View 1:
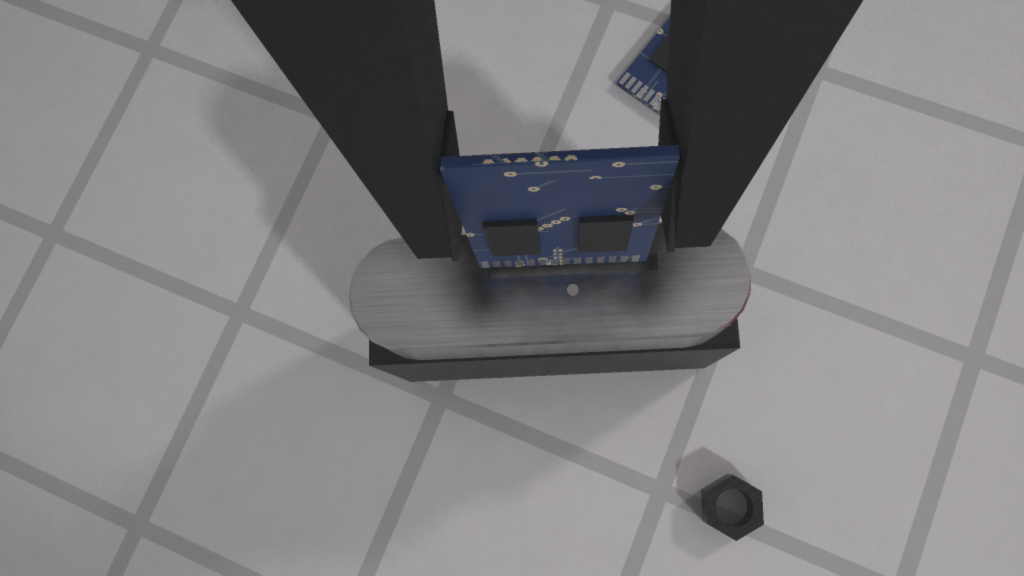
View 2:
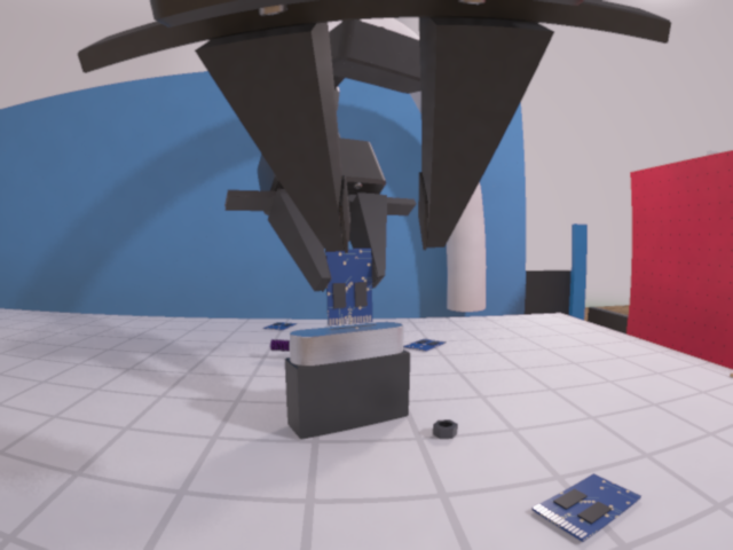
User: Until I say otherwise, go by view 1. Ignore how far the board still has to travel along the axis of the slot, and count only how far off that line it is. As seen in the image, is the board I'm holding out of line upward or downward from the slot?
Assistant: upward
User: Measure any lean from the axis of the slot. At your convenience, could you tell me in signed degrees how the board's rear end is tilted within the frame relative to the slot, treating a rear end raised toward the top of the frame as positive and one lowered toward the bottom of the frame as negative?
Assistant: +3°
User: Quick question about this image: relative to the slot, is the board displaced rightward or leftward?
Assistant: It's displaced leftward.
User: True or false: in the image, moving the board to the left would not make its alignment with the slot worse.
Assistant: False
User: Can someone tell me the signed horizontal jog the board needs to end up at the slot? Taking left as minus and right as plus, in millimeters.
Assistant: +1.6 mm
